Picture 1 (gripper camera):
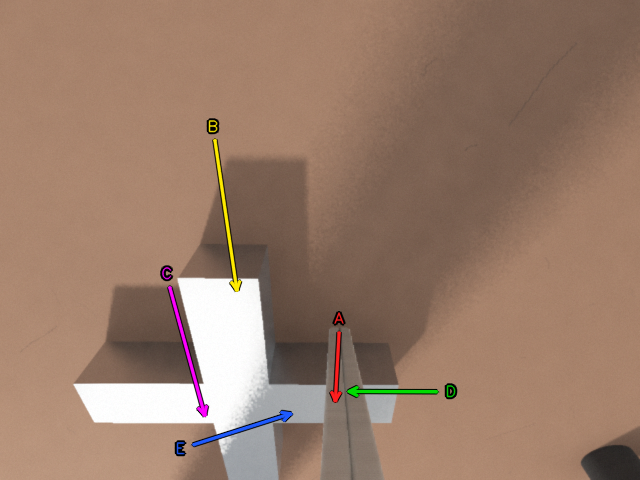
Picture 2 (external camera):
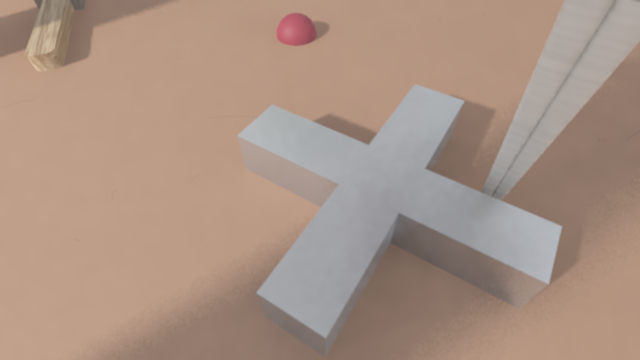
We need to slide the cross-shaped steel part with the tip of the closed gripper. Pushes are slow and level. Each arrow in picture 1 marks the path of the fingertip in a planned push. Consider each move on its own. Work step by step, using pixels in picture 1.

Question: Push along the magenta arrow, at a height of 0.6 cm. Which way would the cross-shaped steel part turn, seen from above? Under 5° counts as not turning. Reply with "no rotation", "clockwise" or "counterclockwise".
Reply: Center of mass: (245, 381)
Path: (169, 287) to (204, 415)
Looking along the push, its line passes 2.8 cm right of the center of mass.
Pushing on the right turns it counterclockwise.
Answer: counterclockwise

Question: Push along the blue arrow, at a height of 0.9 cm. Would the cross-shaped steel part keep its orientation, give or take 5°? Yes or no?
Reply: Center of mass: (245, 381)
Path: (193, 444) to (290, 413)
Looking along the push, its line passes 3.7 cm right of the center of mass.
Pushing on the right turns it counterclockwise.
Answer: No
